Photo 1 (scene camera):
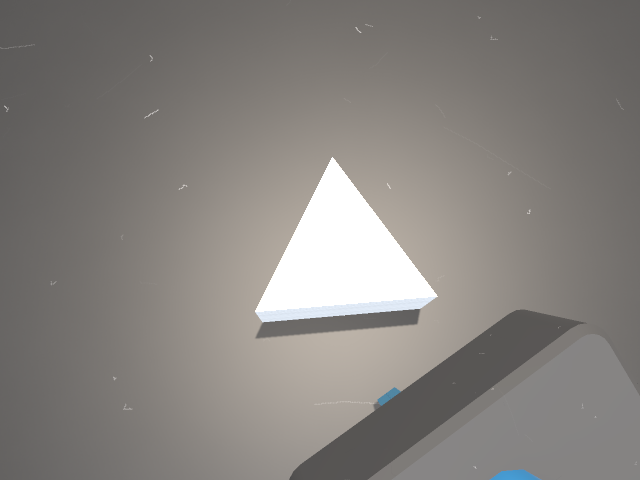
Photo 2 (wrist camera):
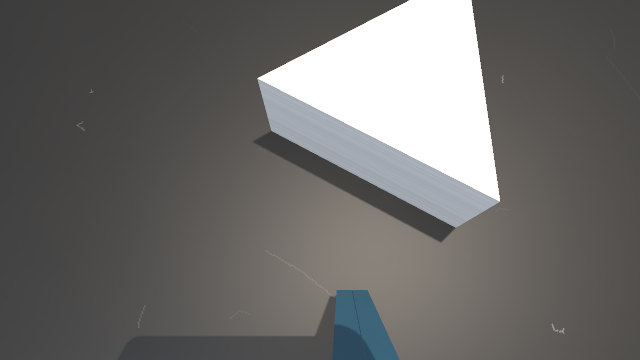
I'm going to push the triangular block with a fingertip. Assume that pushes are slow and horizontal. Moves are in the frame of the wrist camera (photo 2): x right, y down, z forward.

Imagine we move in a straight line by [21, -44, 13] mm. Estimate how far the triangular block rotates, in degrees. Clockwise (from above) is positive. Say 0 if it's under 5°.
-18
